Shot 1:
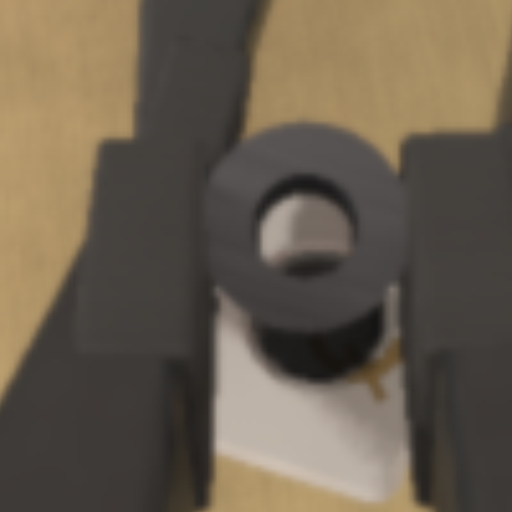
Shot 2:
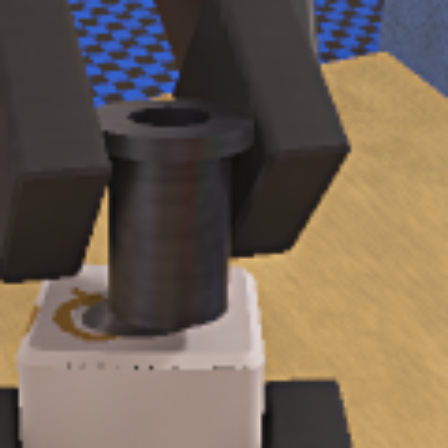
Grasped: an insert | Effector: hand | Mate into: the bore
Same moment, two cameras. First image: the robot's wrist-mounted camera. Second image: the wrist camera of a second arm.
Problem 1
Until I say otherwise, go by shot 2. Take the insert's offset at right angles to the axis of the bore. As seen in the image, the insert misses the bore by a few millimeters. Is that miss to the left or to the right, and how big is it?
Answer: To the right, 2.7 mm
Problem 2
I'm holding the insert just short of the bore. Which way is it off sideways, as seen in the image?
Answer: Right.
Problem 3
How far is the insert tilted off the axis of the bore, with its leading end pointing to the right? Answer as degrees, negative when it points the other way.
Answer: 0
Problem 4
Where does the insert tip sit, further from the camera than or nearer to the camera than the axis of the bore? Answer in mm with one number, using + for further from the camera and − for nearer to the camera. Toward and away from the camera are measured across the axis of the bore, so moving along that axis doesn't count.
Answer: -5.6
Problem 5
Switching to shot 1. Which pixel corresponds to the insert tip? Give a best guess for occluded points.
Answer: (306, 240)
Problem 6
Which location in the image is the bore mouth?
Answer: (319, 316)
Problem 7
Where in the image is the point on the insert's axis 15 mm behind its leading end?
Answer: (305, 228)
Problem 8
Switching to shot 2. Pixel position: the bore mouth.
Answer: (139, 310)
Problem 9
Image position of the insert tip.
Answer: (168, 305)
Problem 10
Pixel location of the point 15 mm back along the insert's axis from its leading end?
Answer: (169, 147)
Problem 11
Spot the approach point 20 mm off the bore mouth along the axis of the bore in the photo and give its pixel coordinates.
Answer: (138, 110)
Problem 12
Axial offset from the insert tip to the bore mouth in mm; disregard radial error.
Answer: 3.0 mm
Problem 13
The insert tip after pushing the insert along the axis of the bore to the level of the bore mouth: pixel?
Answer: (168, 334)
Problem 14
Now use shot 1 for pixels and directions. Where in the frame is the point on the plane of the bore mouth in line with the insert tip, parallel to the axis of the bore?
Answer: (306, 242)
